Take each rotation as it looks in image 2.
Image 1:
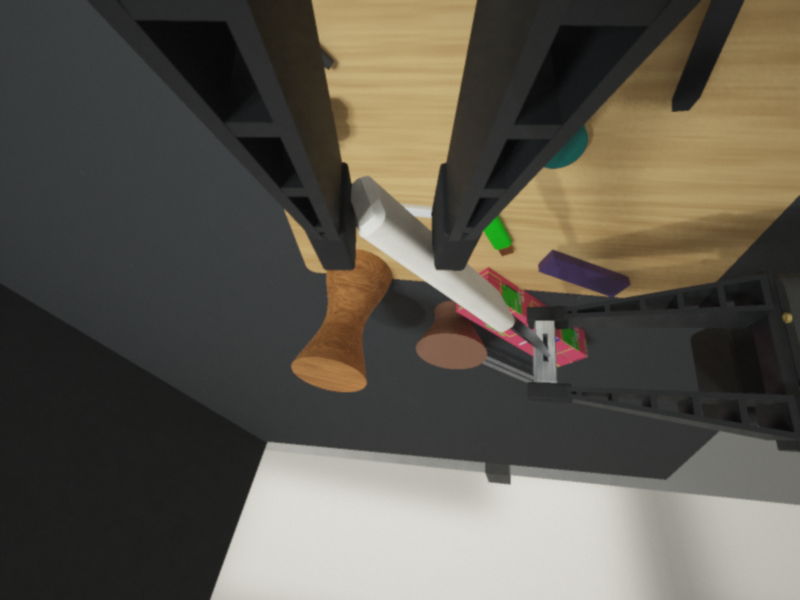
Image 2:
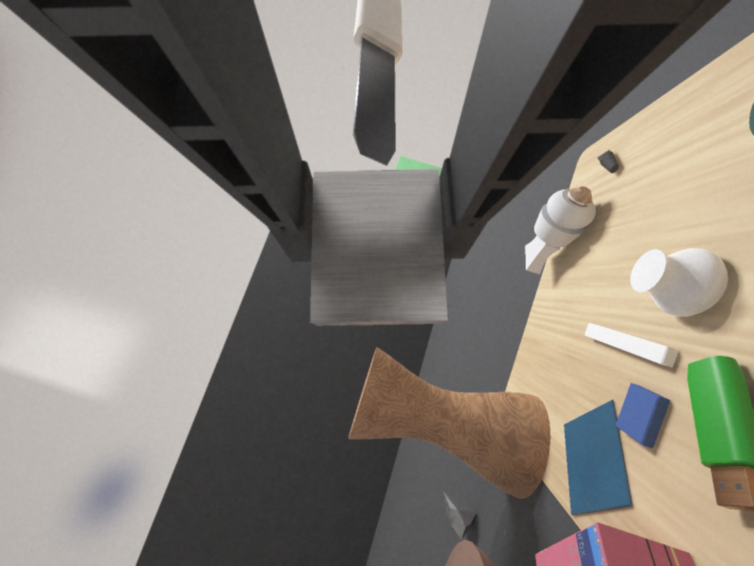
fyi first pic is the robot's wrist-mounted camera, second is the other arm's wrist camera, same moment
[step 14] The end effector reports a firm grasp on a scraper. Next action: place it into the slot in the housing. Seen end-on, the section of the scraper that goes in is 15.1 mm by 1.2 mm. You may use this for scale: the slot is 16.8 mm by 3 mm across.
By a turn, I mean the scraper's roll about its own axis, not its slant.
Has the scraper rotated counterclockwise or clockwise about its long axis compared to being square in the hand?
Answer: clockwise
